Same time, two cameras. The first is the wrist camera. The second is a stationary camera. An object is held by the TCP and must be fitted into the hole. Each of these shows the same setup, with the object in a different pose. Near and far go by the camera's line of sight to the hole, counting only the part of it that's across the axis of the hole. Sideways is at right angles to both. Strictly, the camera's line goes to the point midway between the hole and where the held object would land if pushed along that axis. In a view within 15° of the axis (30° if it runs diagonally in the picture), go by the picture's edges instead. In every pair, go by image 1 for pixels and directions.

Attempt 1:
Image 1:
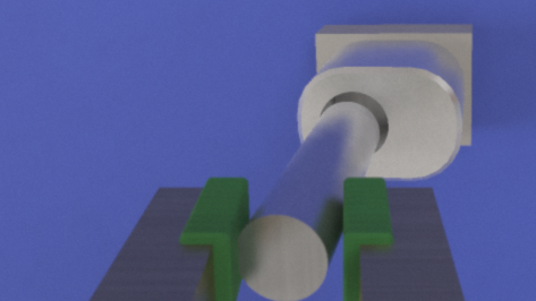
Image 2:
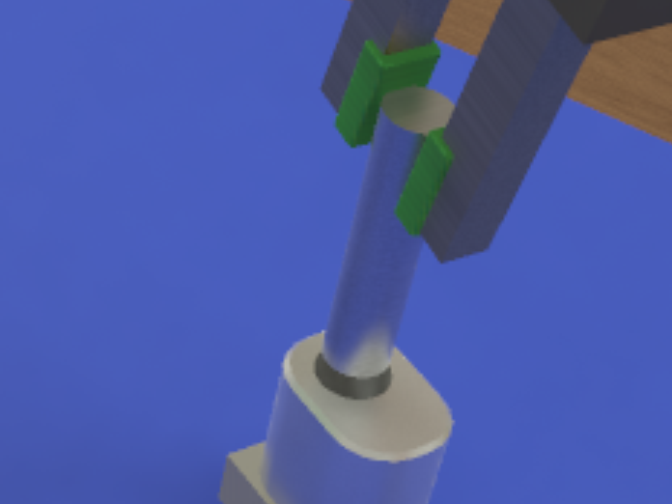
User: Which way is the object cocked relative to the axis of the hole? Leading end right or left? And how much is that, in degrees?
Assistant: 0°
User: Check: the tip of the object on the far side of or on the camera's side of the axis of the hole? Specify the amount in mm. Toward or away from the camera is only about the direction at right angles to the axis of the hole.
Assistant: 0 mm
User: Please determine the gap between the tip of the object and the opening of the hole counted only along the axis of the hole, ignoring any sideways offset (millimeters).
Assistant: 5 mm

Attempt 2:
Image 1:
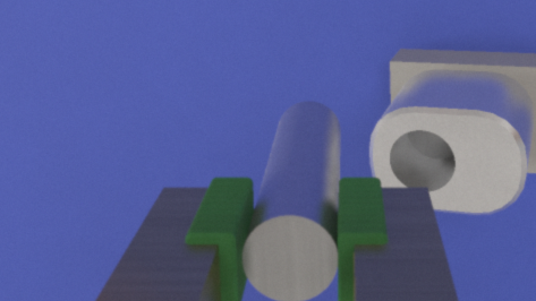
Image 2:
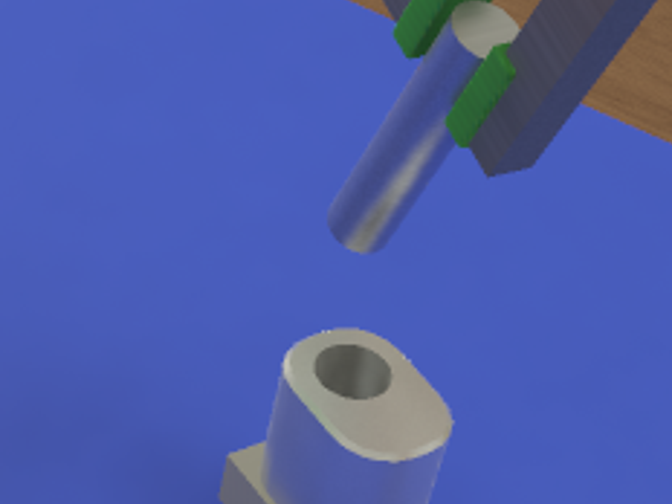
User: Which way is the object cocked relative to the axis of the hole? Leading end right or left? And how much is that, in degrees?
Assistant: Left, 16°
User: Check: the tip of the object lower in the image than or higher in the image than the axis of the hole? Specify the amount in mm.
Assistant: Higher, 12 mm
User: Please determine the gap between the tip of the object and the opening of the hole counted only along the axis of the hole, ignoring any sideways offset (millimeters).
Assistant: 18 mm

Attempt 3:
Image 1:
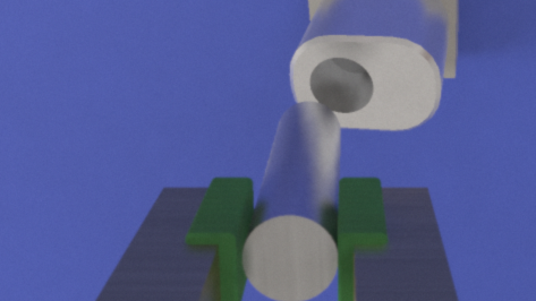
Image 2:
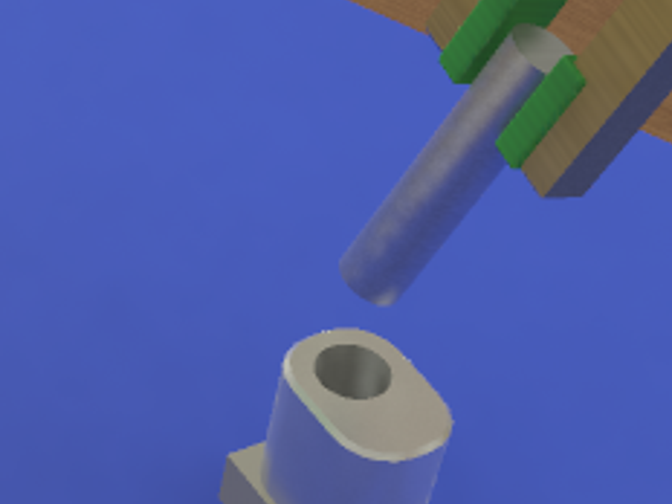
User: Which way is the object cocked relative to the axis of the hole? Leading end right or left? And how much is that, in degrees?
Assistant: Left, 4°
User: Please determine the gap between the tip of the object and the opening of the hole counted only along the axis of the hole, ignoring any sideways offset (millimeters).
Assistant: 23 mm

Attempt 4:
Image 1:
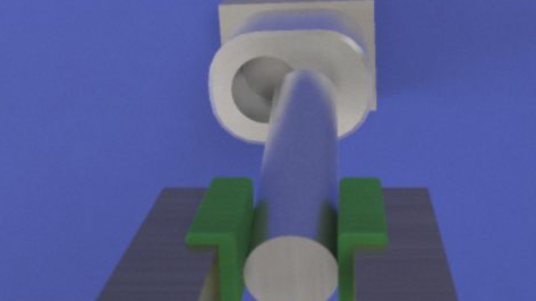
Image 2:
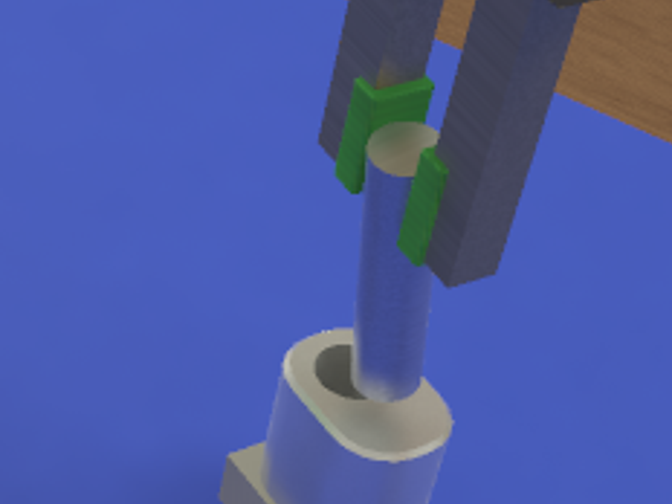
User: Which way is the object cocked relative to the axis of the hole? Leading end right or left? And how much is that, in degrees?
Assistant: Left, 4°
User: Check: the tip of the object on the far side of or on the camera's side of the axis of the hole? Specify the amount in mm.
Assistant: Camera's side, 3 mm
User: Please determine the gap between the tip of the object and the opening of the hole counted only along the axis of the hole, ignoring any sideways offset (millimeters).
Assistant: 8 mm

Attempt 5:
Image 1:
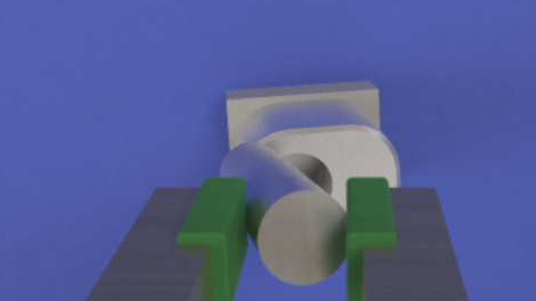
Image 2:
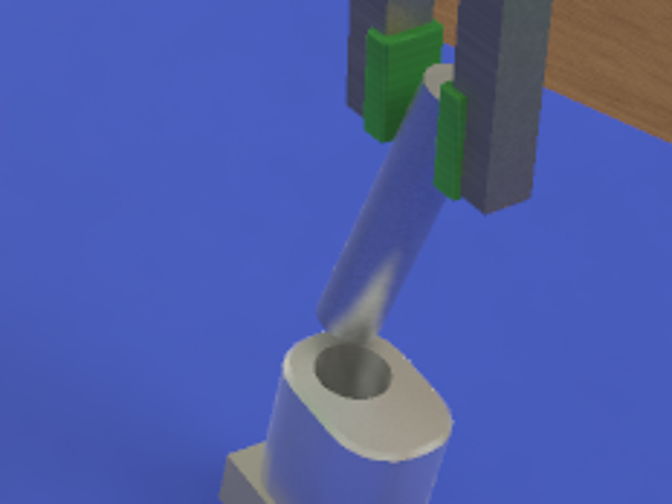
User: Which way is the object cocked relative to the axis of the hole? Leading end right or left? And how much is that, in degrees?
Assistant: Left, 7°
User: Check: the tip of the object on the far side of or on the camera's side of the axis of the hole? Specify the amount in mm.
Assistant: Camera's side, 7 mm
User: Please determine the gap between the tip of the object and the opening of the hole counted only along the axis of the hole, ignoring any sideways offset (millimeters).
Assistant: 4 mm
